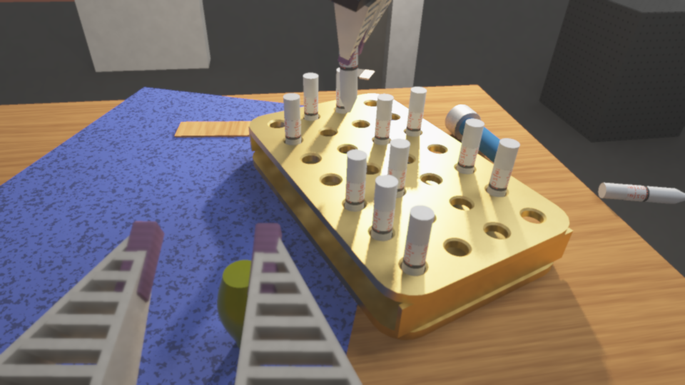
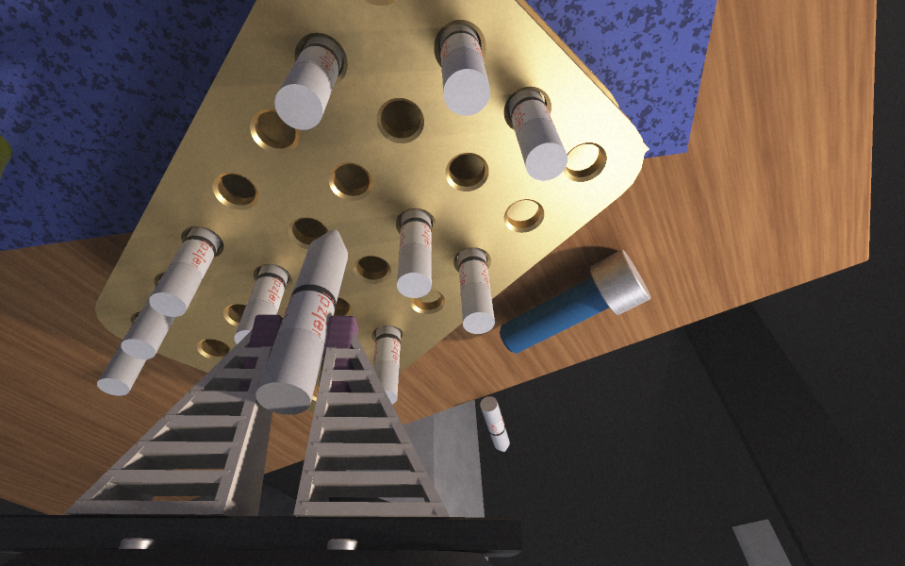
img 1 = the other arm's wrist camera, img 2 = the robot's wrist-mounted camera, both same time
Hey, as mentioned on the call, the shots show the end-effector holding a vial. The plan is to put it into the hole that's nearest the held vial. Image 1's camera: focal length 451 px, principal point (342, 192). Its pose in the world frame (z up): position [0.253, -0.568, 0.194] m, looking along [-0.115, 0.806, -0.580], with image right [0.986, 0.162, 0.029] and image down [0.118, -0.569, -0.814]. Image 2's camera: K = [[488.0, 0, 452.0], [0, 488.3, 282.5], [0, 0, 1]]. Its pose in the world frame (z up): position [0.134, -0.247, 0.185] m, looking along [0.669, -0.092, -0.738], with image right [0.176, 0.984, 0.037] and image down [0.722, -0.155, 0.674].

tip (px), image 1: (348, 111)
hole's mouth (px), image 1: (347, 148)
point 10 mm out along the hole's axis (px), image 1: (348, 136)
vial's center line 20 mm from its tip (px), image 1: (348, 83)
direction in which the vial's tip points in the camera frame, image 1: [0.01, 0.80, 0.59]
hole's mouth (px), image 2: (350, 182)
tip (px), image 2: (334, 233)
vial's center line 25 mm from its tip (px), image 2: (318, 286)
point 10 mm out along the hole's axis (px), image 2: (347, 197)
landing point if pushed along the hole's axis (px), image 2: (346, 183)
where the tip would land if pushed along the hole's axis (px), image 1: (347, 150)

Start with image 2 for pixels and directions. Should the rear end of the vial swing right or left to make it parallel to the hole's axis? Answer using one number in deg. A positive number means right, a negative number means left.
2

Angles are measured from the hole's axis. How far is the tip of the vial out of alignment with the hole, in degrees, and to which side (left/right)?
2 degrees, right

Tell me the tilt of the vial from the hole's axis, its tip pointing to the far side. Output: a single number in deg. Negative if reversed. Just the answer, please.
1

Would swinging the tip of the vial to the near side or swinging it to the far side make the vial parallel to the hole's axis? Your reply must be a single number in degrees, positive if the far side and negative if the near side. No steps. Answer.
-1

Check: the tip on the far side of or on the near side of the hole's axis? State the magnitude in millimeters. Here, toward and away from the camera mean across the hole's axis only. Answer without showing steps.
0.8 mm to the far side

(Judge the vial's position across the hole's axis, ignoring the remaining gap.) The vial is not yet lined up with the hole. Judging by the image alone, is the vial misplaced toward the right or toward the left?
Toward the left
